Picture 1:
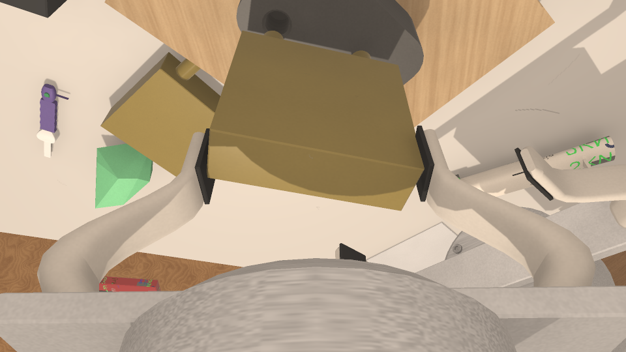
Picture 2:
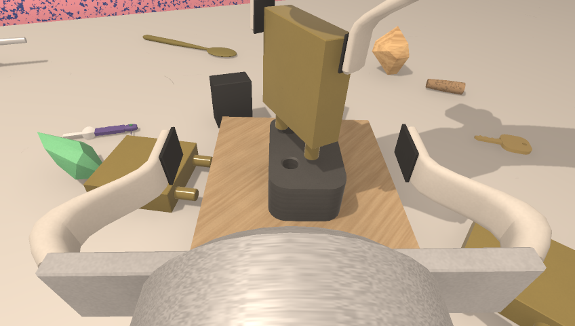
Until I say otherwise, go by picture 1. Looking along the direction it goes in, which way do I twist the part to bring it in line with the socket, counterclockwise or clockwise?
Twist it 29° clockwise.
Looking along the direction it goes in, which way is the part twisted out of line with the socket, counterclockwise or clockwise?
It's twisted 29° counterclockwise out of line.
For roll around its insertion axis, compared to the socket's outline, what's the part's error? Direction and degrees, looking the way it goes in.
Counterclockwise 29°
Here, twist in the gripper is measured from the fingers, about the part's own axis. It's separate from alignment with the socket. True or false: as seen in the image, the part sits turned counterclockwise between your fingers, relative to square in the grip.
False
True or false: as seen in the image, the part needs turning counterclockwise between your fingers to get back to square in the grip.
True
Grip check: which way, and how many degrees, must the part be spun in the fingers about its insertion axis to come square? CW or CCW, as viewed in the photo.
CCW 13°
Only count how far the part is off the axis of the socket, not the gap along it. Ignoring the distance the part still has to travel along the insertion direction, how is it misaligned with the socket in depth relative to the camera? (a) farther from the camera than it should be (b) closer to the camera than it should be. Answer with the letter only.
b
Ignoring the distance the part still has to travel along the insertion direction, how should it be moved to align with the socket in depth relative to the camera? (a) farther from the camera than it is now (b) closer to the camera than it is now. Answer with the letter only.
a
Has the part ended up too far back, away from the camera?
No
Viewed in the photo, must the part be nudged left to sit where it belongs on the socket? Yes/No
Yes
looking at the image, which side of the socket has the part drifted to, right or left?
right
